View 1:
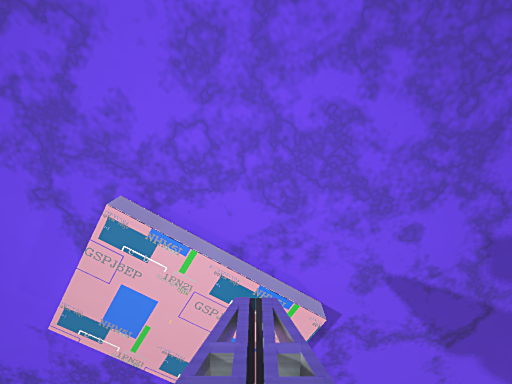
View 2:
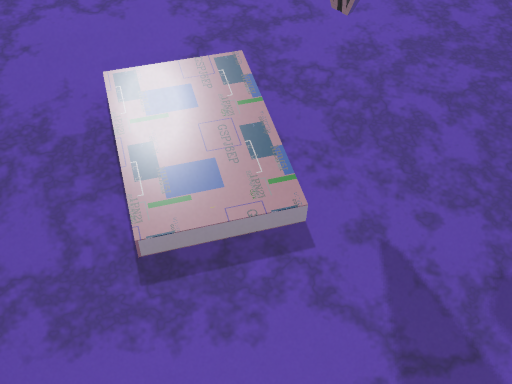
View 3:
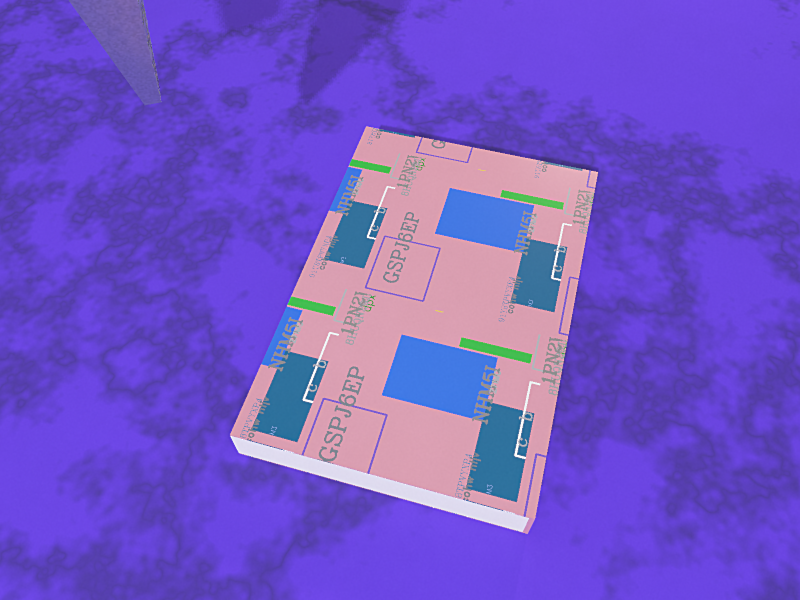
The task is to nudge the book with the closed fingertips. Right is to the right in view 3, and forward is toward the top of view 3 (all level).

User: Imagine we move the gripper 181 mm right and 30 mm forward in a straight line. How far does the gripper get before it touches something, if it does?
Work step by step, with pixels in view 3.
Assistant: Path of the gripper's tip: [151, 91] to [627, 37]
Height above the table: 110 mm to 110 mm
Nothing is in the way.
Answer: All the way
